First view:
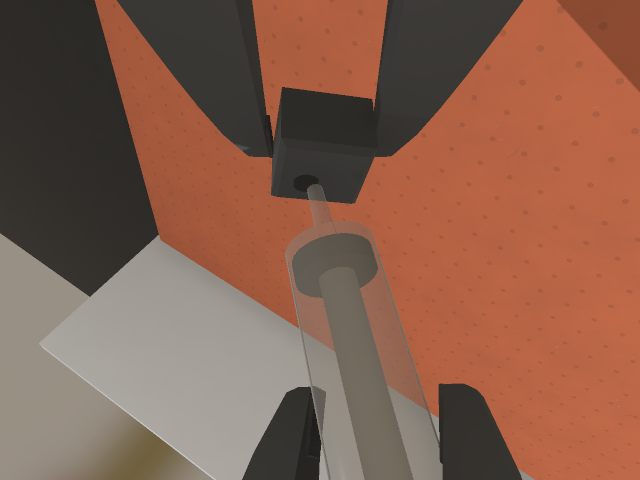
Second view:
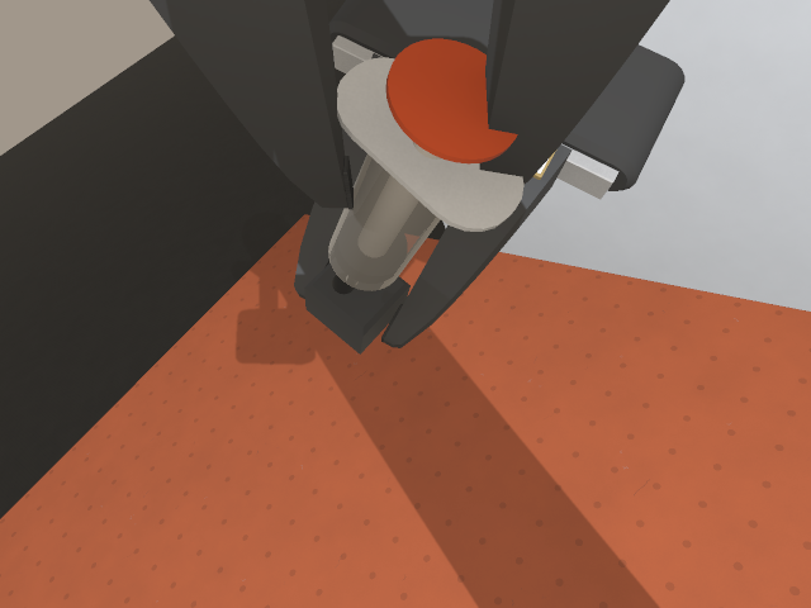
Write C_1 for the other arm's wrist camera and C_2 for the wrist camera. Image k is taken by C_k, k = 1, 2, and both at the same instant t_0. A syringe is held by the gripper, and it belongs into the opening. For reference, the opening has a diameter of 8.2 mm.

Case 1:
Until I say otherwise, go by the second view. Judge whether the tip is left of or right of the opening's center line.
right
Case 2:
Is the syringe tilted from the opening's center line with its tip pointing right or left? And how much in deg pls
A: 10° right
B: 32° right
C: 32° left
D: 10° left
D
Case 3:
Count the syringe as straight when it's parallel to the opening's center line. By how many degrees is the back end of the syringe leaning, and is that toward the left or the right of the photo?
10°, toward the right.
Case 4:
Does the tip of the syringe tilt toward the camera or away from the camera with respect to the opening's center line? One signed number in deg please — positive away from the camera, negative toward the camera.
2
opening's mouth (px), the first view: (306, 183)
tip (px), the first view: (314, 189)
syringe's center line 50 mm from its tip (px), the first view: (356, 350)
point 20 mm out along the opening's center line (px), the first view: (307, 241)
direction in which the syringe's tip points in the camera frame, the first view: [-0.20, -0.81, 0.55]
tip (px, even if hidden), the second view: (352, 280)
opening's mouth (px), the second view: (343, 283)
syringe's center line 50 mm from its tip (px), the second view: (391, 211)
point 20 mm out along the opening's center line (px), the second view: (345, 256)
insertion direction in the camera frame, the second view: [-0.12, 0.39, 0.91]
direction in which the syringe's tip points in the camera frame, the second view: [-0.29, 0.34, 0.90]
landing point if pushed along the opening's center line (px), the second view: (351, 284)
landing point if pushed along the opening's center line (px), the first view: (314, 180)
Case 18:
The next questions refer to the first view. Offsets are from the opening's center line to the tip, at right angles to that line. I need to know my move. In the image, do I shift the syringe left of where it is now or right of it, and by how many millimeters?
Left of it, 2.4 mm
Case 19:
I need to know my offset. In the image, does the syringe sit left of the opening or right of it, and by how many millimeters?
Right of it, 2.4 mm
